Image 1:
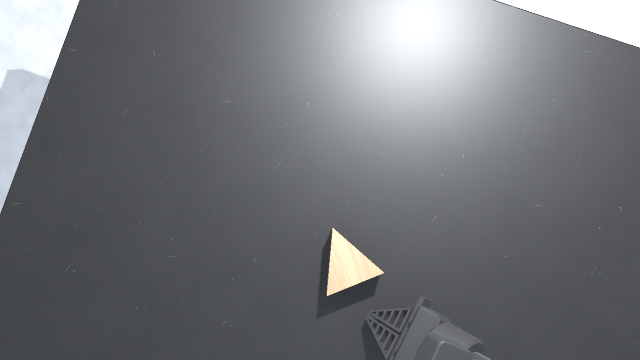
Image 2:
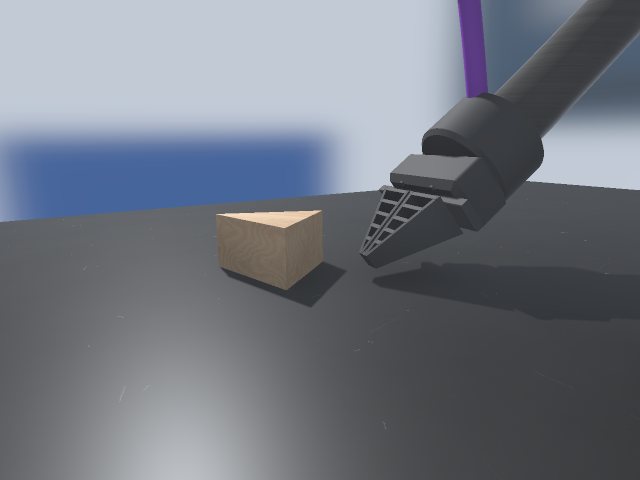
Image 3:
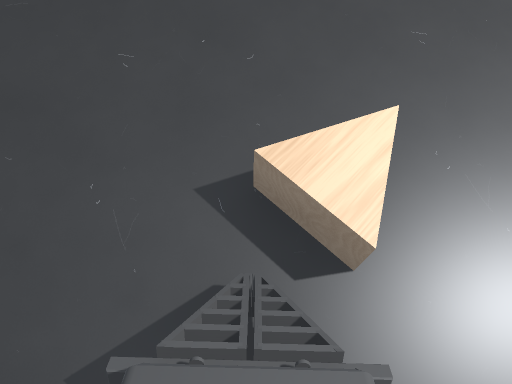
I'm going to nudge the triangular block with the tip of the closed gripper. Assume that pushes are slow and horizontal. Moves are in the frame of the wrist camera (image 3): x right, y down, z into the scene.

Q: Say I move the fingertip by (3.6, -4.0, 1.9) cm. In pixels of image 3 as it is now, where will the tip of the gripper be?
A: (322, 196)

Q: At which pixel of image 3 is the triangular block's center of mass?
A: (334, 182)

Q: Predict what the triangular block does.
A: It slides along with almost no turn.

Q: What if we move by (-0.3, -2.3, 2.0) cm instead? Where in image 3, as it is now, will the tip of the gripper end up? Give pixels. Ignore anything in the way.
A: (247, 230)
